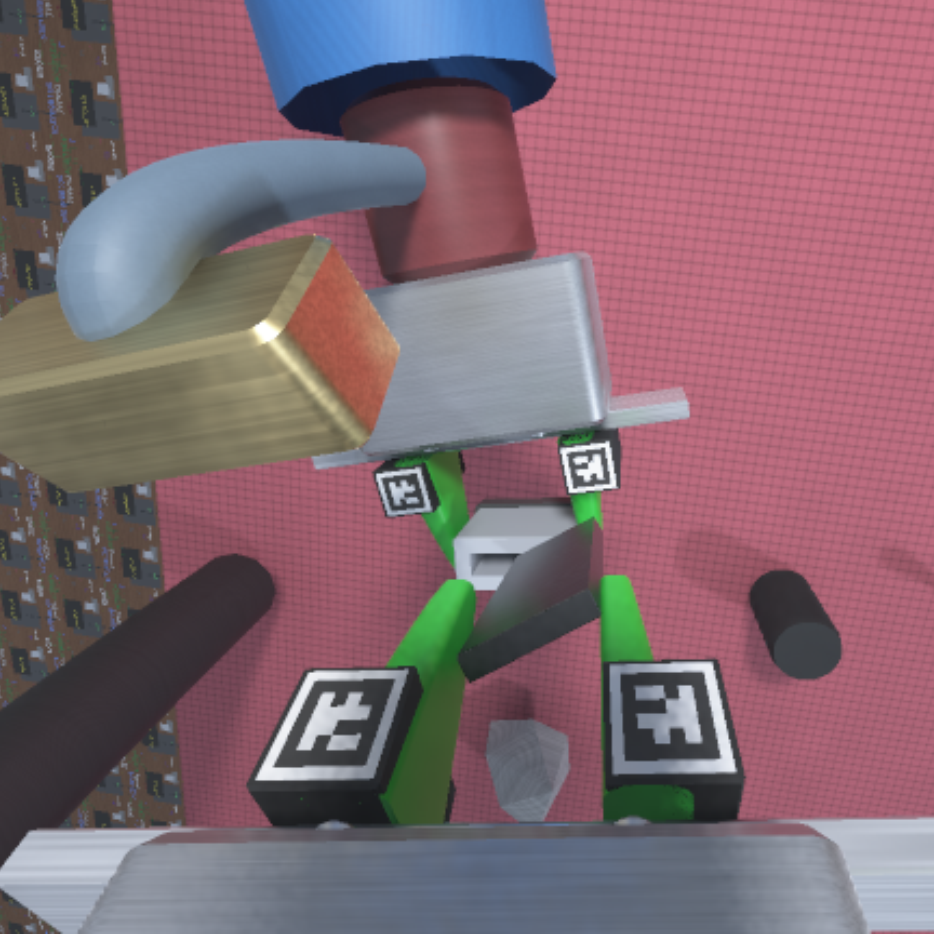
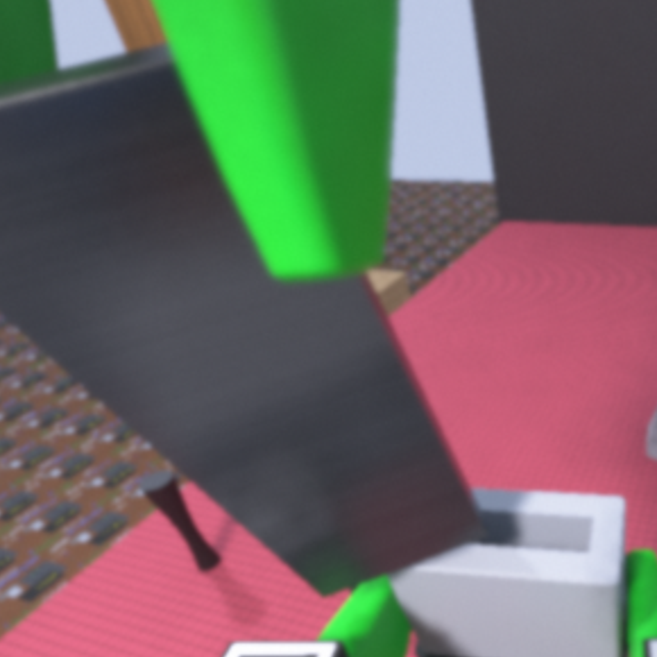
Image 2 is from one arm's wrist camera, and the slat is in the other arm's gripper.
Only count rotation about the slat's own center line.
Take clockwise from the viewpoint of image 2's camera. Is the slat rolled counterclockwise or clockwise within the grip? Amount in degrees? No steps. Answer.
25.4 degrees counterclockwise
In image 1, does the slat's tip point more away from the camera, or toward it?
away
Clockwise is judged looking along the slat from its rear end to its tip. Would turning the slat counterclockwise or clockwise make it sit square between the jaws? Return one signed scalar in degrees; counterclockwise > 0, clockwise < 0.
-25.4
